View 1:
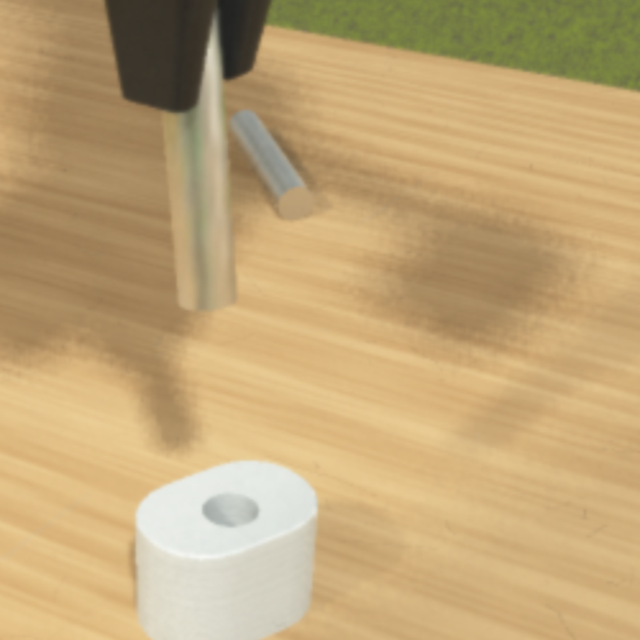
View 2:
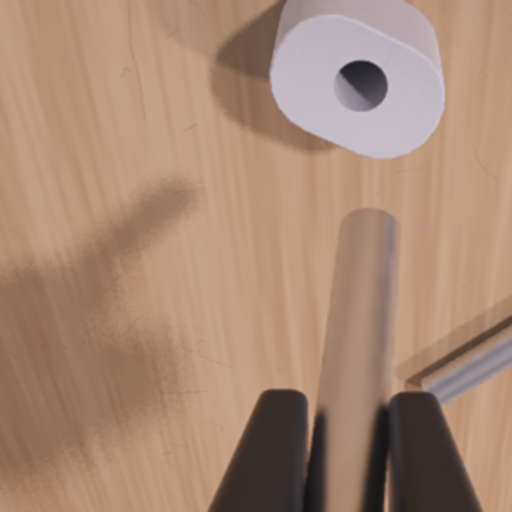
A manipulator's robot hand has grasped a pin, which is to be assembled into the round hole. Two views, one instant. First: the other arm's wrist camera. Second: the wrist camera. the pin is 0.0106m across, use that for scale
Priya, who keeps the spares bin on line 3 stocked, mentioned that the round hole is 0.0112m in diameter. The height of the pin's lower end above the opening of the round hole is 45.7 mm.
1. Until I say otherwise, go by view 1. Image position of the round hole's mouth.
(230, 509)
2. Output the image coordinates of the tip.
(208, 300)
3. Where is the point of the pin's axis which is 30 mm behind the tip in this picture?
(195, 135)
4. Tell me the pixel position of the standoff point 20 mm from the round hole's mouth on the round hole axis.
(233, 423)
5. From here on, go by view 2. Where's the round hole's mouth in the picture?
(360, 86)
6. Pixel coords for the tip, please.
(370, 232)
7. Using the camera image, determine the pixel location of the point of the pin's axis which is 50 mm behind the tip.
(345, 488)
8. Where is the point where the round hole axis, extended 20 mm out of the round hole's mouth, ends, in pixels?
(360, 132)
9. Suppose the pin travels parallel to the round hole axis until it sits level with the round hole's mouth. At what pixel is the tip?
(369, 109)
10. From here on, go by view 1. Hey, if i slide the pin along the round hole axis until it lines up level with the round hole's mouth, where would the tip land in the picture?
(203, 506)
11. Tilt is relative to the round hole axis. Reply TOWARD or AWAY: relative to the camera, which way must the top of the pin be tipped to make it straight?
TOWARD
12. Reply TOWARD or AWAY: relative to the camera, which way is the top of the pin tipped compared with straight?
AWAY
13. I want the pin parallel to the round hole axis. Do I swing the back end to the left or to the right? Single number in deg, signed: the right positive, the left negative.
5
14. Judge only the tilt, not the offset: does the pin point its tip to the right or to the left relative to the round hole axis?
Right
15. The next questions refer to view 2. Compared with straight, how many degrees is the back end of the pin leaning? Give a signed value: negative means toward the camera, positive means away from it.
+8°
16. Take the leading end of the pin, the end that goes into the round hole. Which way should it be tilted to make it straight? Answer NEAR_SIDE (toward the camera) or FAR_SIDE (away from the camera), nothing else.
FAR_SIDE
